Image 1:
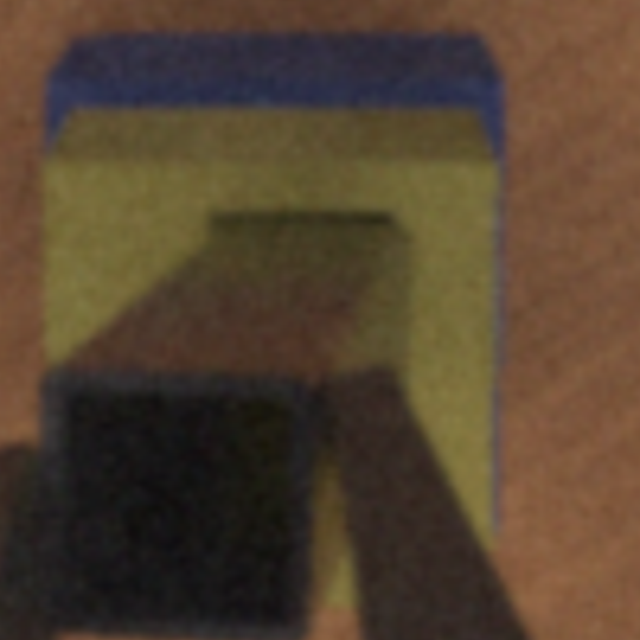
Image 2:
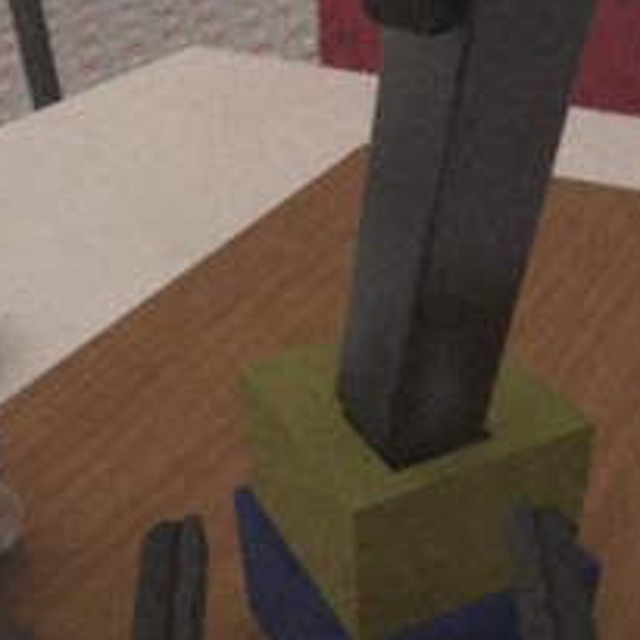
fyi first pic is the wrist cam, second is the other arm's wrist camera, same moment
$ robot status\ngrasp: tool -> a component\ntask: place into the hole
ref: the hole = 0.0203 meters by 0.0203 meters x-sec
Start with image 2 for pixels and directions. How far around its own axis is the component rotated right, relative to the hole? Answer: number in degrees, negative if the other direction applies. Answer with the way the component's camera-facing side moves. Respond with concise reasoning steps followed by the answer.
Across its tip, its midline runs from (357, 424) to (455, 403)
Matched to the hole, that would run from (357, 424) to (455, 403)
So it's rolled about 0°
Final answer: 0

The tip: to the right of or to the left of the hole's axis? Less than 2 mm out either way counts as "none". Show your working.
Tip at (407, 413), hole at (415, 424)
Gap along the axis ≈ 2.5 mm
Pushed straight in, it lands at (407, 424)
Its miss has a component of 8.5 px left
Scale that way ≈ 5.66 px/mm
Offset = 8.5 / 5.66 = 1.5 mm
Final answer: none

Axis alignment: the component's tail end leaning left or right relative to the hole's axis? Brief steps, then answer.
Tip at (407, 413)
50 mm back along its center line: (463, 133)
If it were straight, that would be at (408, 129)
The difference has a component of 55.8 px right
At about 7.04 px/mm, that's 55.8 / 7.04 = 7.9 mm
Its tail end leans asin(7.9 / 50) = 9° that way, so its tip points left
Final answer: right

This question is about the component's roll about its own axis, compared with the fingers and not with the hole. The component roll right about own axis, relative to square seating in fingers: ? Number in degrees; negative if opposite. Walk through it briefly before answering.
Across its tip, its midline runs from (357, 424) to (455, 403)
Square in the fingers, that would run from (364, 431) to (447, 396)
So it's rolled about 13° left
Final answer: -13
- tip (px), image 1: (316, 315)
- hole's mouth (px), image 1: (303, 304)
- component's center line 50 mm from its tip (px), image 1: (241, 417)
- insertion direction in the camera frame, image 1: [0.05, -0.19, 0.98]
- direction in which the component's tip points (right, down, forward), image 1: [0.18, -0.10, 0.98]
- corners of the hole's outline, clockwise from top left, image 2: (338, 411), (435, 380), (496, 436), (393, 473)
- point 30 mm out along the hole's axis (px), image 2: (417, 270)
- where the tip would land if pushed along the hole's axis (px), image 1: (316, 309)

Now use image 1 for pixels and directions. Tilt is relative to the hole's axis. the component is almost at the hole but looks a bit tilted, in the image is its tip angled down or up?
its tip is angled down.

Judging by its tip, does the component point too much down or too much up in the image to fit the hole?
down
